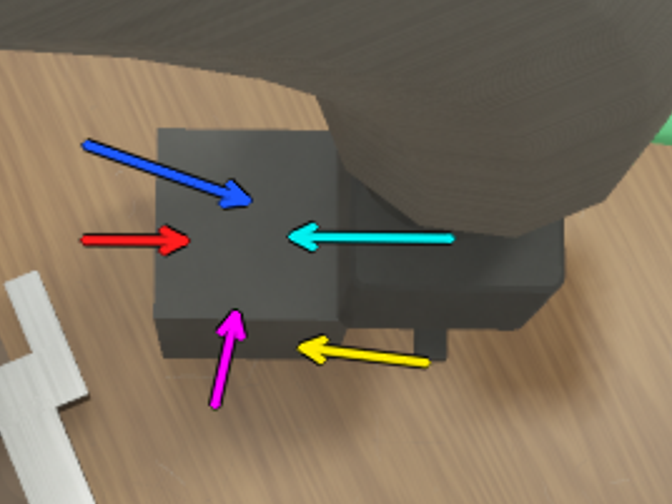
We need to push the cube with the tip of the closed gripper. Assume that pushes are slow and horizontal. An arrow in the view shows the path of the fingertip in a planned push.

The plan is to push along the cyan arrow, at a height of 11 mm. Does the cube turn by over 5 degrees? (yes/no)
yes

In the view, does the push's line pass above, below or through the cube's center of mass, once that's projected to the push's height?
Above it

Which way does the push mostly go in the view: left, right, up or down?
left
